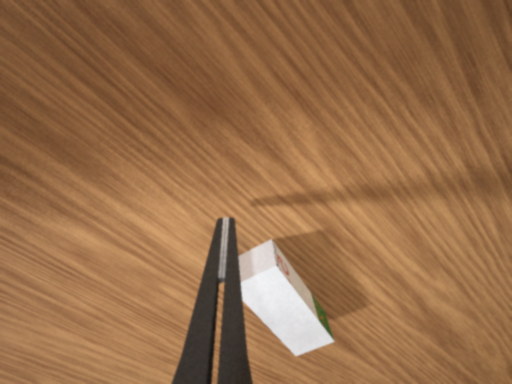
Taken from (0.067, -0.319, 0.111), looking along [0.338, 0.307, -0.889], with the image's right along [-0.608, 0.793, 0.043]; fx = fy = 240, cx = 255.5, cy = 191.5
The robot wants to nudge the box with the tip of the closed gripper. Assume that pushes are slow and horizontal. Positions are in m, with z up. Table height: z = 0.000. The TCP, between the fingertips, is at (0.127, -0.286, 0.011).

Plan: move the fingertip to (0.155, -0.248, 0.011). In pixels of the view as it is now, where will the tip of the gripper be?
(252, 284)

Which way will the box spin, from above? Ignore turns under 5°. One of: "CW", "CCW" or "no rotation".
CCW

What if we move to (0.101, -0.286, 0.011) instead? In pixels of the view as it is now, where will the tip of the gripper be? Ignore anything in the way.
(258, 182)

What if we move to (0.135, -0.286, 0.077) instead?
(191, 380)

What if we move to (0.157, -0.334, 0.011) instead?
(106, 214)

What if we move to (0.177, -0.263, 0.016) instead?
(209, 303)

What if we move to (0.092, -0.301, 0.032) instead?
(244, 167)
